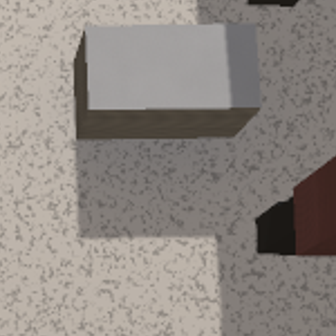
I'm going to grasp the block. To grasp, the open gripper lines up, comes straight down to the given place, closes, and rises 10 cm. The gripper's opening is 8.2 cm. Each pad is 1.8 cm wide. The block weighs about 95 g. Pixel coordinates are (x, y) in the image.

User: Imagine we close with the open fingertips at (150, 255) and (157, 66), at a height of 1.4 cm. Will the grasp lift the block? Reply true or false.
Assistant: false
